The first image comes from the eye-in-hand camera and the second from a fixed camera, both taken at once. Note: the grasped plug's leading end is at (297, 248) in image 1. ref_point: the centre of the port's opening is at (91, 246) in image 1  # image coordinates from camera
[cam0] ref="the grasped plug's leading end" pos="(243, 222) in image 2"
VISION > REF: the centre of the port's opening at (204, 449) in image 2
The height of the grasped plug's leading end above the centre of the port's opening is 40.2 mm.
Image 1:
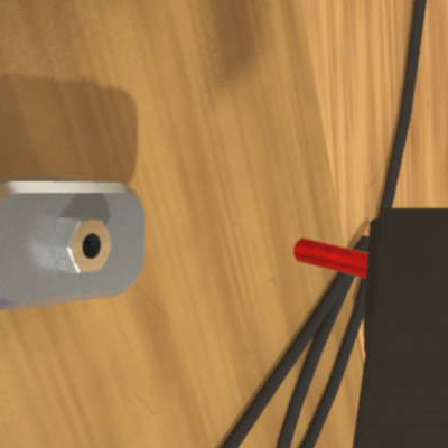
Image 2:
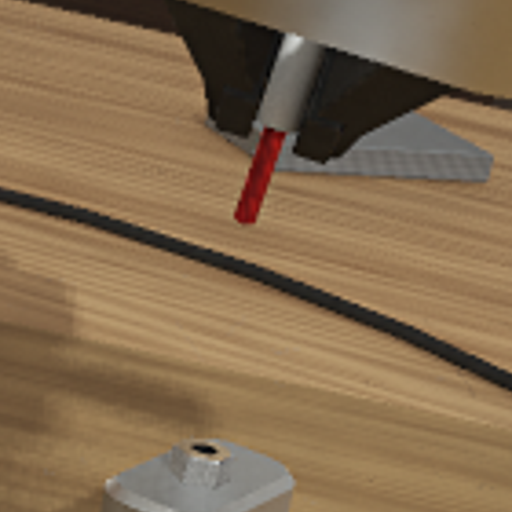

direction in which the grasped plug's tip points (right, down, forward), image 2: [-0.26, 0.92, 0.30]

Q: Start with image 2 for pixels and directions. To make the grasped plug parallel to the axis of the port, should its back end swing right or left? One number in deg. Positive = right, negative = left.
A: -7

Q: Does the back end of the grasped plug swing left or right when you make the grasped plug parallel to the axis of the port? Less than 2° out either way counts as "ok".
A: left

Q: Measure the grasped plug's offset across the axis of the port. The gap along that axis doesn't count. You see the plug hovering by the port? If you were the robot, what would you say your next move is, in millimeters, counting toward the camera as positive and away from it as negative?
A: +6 mm

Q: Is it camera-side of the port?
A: No.
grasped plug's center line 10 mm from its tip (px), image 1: (351, 261)
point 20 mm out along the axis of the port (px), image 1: (180, 259)
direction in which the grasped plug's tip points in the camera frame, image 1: [-0.91, -0.23, 0.35]

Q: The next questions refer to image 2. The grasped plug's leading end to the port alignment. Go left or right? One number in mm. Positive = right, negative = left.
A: 1

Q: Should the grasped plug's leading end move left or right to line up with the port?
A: right
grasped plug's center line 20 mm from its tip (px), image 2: (280, 114)
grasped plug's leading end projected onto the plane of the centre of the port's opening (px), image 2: (199, 435)
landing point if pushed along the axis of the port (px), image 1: (111, 224)
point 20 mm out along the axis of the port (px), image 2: (226, 343)

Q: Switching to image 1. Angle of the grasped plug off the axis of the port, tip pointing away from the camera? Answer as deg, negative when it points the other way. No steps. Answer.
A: -5

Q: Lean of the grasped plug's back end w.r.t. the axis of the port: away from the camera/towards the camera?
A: away
